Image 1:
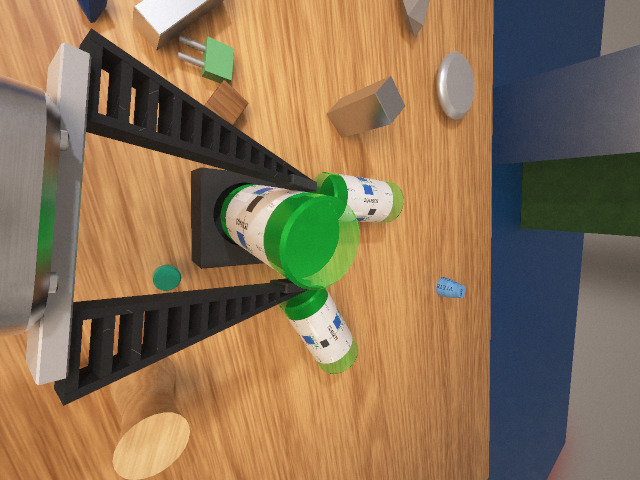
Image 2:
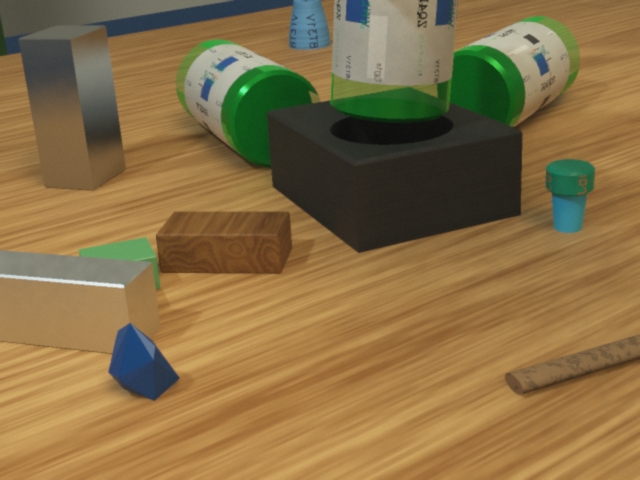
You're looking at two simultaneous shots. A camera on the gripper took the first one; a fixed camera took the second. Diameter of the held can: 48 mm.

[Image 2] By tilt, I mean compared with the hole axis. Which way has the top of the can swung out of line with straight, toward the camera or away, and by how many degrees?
Away from the camera, 2°
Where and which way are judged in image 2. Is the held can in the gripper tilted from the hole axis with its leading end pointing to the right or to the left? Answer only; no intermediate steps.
Left
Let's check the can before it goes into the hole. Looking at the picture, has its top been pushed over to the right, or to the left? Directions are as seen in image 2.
Right
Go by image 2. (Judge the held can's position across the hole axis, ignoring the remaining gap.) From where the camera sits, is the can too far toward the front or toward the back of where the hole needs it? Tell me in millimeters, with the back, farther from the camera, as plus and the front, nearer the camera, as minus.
+1 mm
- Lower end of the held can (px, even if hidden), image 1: [251, 215]
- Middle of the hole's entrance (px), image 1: [246, 215]
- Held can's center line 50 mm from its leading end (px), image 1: [280, 227]
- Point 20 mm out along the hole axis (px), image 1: [256, 216]
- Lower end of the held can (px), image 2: [389, 109]
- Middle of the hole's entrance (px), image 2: [391, 126]
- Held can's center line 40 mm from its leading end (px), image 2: [395, 9]
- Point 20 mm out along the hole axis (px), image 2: [389, 78]
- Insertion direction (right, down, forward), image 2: [0.06, 0.92, 0.38]
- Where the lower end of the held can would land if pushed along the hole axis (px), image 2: [389, 125]
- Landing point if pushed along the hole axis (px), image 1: [248, 215]
